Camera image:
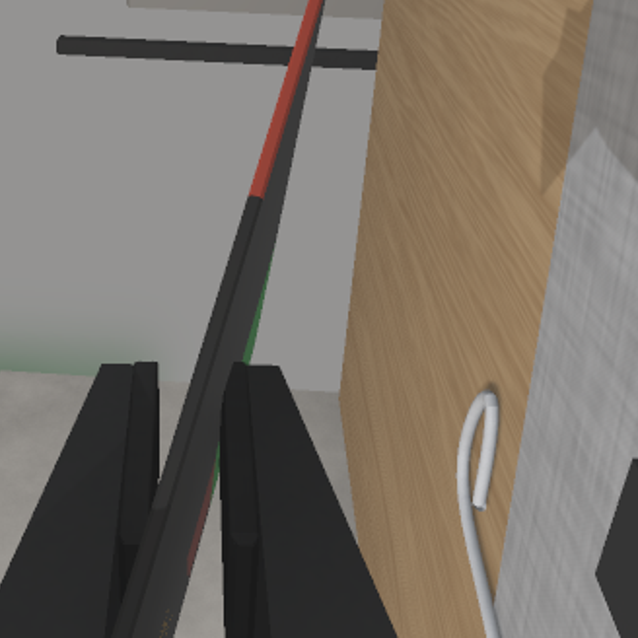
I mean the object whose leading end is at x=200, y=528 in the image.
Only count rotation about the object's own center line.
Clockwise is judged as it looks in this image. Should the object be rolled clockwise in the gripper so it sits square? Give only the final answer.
No

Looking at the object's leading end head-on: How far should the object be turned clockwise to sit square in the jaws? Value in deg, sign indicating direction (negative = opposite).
17

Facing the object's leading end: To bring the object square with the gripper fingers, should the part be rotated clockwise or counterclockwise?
Clockwise
